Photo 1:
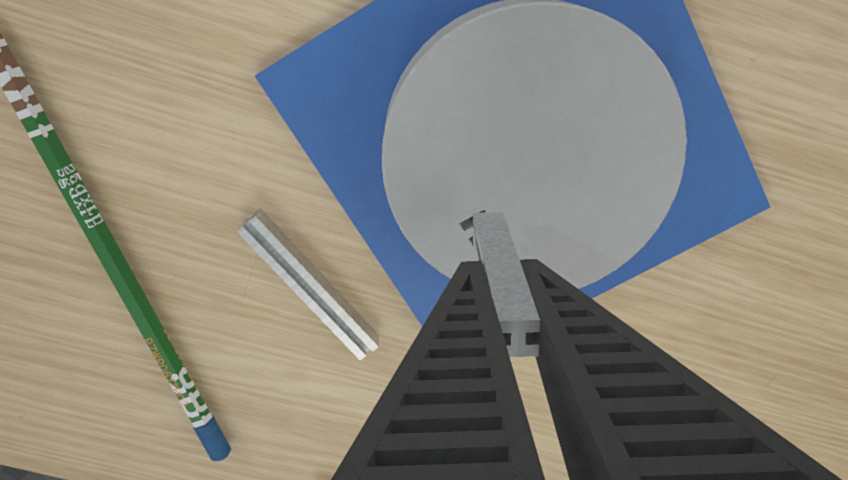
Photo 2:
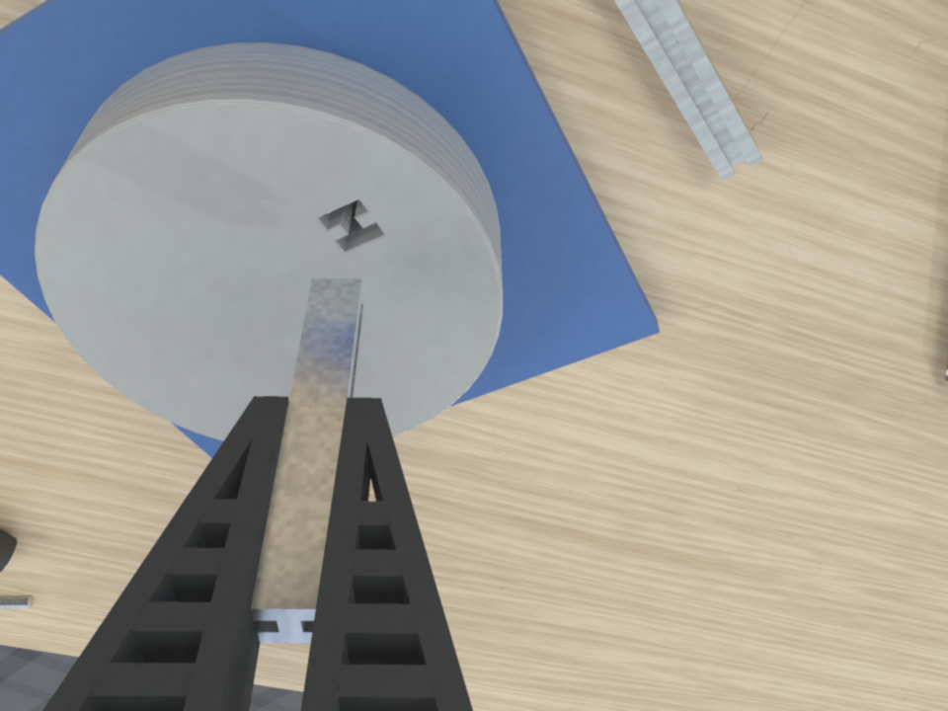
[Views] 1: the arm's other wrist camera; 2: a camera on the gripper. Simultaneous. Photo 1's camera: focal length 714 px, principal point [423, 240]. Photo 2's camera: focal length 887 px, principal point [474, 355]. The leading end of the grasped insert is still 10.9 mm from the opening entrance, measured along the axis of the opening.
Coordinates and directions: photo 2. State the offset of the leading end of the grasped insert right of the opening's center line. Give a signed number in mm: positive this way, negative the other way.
-0.3
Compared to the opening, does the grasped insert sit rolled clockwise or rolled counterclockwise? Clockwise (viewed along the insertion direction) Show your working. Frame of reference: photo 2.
Across its tip, its midline runs from [314, 297] to [363, 297]
Matched to the opening, that would run from [318, 306] to [359, 288]
So it's rolled about 29° clockwise
Final answer: Clockwise
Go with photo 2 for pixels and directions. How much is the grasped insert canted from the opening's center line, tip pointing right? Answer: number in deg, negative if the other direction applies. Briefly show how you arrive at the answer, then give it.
Tip at [338, 297]
50 mm back along its center line: [293, 604]
If it were straight, that would be at [290, 606]
The difference has a component of 2.3 px right
At about 9.55 px/mm, that's 2.3 / 9.55 = 0.2 mm
Its back end leans asin(0.2 / 50) = 0° that way
Final answer: 0
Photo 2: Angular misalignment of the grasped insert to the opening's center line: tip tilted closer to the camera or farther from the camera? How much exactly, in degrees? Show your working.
If it were straight, the grasped insert would be seen about 42° from end-on
It's seen about 41° from end-on
Its back end leans 42 - 41 = 1° closer to the camera, so its tip points farther from the camera
Final answer: Farther, 1°
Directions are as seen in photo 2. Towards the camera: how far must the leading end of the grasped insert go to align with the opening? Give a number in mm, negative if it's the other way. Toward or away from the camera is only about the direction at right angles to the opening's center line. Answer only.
4.8
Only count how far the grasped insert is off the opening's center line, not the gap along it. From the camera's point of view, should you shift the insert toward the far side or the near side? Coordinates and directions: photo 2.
The near side
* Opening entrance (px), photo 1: [478, 228]
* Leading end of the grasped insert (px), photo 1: [487, 226]
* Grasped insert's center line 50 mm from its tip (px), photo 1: [516, 331]
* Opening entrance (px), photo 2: [351, 227]
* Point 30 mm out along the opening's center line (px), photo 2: [329, 368]
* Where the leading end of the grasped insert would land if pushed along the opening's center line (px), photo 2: [345, 251]
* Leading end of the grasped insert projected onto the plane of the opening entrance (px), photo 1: [483, 211]
